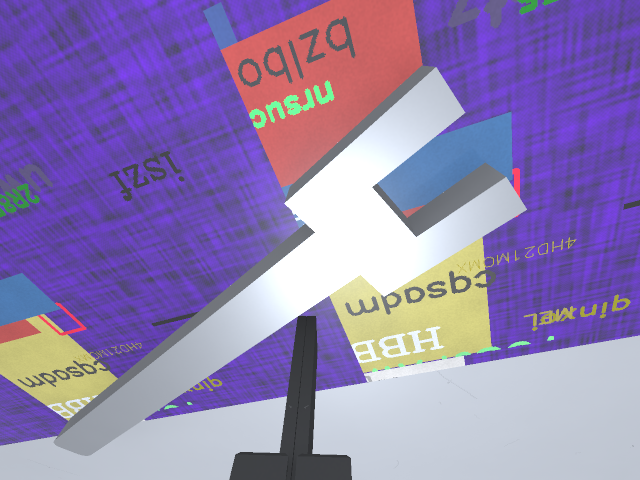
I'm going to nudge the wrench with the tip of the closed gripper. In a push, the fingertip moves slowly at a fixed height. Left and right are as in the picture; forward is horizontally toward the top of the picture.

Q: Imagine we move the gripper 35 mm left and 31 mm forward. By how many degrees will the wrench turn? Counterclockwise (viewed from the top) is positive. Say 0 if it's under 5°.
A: 17

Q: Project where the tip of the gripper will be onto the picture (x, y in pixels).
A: [210, 272]

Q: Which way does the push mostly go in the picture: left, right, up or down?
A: left

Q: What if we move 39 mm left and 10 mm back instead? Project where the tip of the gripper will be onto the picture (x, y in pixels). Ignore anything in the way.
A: [219, 345]

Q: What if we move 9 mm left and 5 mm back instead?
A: [288, 341]
